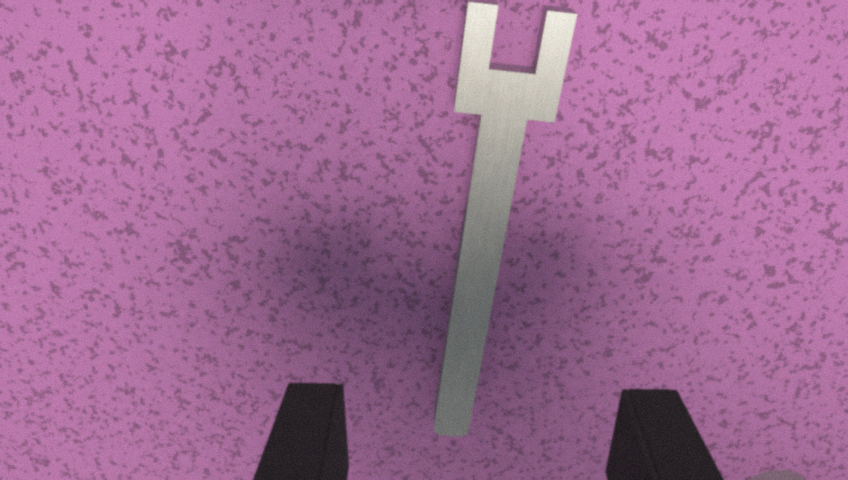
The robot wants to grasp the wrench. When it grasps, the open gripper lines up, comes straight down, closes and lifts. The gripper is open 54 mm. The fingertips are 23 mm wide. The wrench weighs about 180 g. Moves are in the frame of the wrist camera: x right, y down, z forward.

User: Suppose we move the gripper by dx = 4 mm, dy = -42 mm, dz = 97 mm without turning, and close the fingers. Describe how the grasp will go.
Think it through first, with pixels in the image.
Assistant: Open fingertips: (390, 229) and (546, 231)
Their height above the table: 4 mm
Way in: clear.
The fingers overlap it by 5 mm from their tips.
Width at the pads: 14 mm
Once gripped, the pads press on it head-on.
Weight: about 180 g
Center of mass: (482, 235), 1 mm horizontally from the middle of where it's gripped
The pads can hold that.
Answer: It's held firmly, and lifts cleanly.

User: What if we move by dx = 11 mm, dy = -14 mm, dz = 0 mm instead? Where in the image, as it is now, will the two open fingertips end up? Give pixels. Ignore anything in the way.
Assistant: (402, 355) and (668, 360)

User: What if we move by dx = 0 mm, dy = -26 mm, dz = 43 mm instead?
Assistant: (365, 284) and (567, 288)

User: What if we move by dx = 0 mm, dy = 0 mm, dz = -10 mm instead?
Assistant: (340, 441) and (628, 447)
